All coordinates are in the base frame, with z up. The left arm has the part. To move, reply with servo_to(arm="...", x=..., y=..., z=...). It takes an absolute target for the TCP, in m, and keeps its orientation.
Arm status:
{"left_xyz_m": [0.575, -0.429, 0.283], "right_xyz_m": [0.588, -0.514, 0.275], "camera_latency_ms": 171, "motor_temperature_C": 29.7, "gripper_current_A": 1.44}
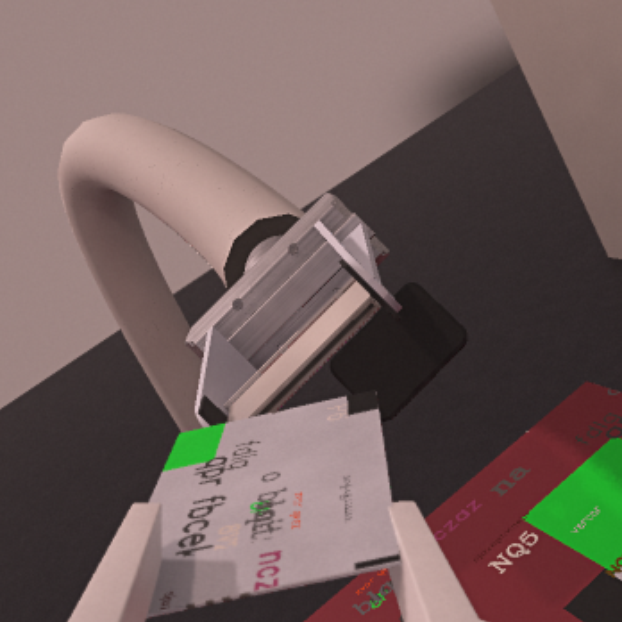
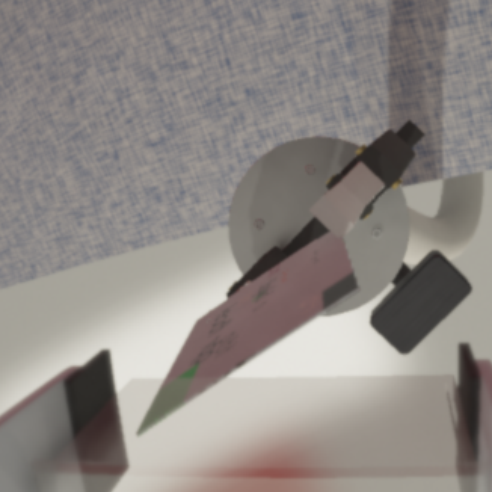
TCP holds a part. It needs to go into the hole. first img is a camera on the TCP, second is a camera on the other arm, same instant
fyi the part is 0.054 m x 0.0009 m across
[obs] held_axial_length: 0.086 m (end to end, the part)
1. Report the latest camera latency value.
171 ms
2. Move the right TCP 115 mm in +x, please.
servo_to(arm="right", x=0.703, y=-0.514, z=0.275)
